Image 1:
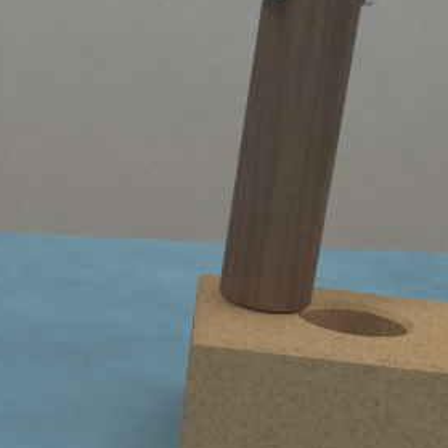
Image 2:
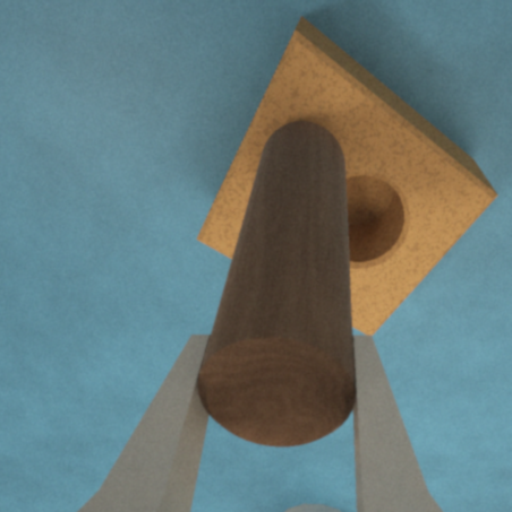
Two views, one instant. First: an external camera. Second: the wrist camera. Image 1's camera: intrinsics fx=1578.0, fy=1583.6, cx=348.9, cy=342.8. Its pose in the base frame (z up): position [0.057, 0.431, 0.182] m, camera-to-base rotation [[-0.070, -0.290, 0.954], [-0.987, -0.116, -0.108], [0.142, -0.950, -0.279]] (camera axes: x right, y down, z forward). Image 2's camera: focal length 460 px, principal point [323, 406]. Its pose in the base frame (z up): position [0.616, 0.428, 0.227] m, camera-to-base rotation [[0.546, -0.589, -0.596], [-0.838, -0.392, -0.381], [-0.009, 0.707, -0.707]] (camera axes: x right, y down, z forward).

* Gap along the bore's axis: 1 mm
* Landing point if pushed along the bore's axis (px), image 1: [263, 303]
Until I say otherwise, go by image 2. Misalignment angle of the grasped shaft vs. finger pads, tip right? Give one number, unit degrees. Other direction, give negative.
0.3
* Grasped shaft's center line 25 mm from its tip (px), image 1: [275, 228]
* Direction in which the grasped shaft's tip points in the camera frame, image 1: [-0.17, 0.93, 0.32]
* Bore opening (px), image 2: [360, 223]
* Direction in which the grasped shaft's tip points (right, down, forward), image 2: [0.01, -0.74, 0.67]
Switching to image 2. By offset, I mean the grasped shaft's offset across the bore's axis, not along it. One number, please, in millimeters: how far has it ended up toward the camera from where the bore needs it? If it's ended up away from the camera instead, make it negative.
+22 mm
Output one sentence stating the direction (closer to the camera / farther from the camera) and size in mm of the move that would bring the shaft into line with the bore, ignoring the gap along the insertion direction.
Move it 22 mm farther from the camera.
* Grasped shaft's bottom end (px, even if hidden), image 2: [303, 166]
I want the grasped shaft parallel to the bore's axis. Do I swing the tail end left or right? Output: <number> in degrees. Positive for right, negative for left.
0.4
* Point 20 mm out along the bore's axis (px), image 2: [363, 246]
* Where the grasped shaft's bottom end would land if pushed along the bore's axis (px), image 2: [303, 165]
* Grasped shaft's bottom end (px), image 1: [264, 300]
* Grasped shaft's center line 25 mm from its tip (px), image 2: [300, 196]
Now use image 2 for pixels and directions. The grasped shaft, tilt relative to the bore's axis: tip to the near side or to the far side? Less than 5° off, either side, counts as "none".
none
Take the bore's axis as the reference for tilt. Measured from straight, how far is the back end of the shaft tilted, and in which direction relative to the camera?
3.0°, away from the camera
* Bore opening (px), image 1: [355, 318]
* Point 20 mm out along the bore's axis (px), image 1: [364, 260]
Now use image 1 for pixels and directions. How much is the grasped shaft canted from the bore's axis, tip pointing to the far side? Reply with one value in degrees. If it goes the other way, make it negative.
2.6
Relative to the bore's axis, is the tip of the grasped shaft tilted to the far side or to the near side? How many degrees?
2.6° to the far side
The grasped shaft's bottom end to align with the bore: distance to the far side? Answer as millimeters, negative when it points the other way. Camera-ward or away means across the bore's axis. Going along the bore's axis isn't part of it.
-3
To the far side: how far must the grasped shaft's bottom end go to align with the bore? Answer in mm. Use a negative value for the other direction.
-3
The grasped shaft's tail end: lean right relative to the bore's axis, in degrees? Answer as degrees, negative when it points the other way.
1.6
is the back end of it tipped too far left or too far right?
right
